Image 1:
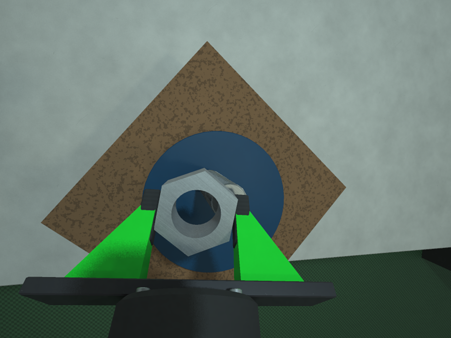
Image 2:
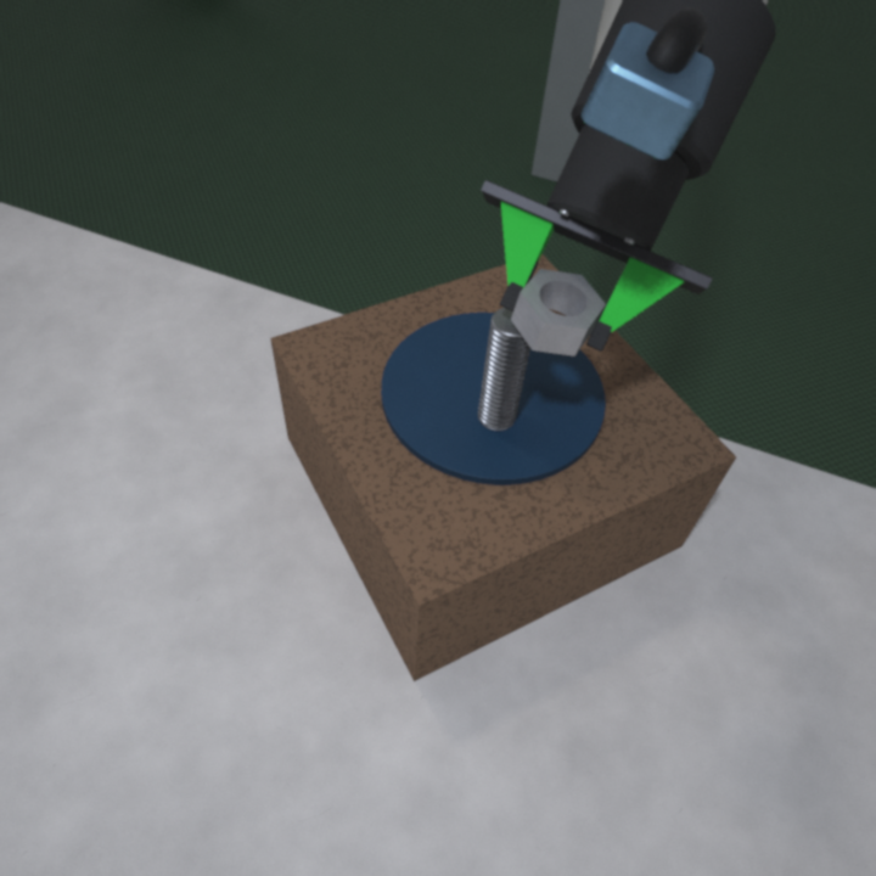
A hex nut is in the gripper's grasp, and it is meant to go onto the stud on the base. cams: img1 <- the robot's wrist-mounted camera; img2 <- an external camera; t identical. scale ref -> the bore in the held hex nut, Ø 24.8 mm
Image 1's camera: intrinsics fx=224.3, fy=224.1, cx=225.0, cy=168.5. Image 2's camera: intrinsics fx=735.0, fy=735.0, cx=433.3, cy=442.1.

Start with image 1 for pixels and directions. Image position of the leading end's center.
(197, 204)
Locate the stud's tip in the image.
(229, 201)
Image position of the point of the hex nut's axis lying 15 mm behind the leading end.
(196, 211)
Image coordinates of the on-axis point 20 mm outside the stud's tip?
(238, 210)
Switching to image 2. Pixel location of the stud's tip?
(513, 320)
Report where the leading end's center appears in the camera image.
(551, 326)
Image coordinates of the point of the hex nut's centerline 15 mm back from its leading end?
(560, 305)
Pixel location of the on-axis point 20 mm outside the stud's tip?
(518, 291)
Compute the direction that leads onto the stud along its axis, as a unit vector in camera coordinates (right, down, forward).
[-0.05, 0.62, 0.78]
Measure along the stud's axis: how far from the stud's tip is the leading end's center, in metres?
0.0037 m
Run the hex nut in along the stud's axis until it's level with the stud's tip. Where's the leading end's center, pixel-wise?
(550, 331)
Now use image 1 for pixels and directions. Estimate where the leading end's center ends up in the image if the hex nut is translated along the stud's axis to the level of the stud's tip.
(196, 202)
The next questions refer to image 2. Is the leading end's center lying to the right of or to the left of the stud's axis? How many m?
0.0204 m right
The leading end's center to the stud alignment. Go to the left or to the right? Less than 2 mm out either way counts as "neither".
left
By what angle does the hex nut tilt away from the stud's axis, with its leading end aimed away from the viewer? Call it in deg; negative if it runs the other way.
2.3
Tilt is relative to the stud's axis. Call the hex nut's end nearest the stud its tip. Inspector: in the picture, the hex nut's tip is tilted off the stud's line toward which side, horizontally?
Left
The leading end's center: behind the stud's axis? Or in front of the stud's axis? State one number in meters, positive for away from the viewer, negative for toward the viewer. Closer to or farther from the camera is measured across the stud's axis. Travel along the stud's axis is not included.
-0.0031
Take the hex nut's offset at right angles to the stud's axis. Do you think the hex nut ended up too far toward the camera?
Yes
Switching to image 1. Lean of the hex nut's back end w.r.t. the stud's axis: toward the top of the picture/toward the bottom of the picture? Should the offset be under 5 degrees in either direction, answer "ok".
ok
